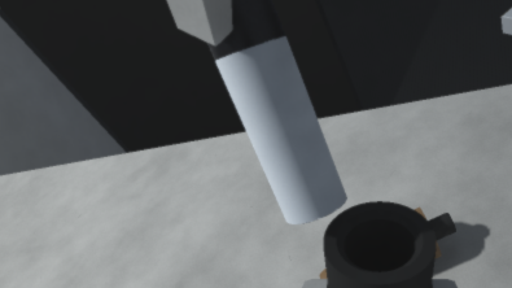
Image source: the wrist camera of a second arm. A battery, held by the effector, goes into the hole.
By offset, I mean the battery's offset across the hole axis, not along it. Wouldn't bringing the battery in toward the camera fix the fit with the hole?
Yes
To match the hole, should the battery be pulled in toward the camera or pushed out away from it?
Pulled in
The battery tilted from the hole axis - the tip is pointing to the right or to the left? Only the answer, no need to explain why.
Right
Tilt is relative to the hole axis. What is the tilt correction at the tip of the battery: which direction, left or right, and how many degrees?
Left, 16°
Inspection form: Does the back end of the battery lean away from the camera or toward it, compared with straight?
The back end leans 23° away from the camera.
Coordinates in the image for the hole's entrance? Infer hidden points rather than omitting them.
(379,239)
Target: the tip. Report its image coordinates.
(317,209)
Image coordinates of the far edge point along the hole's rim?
(376,214)
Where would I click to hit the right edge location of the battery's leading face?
(347,198)
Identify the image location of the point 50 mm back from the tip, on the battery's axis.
(242,27)
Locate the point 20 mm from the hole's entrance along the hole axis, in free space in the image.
(379,184)
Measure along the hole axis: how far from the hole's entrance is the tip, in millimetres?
5.0 mm
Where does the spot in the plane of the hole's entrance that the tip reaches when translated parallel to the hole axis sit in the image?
(318,222)
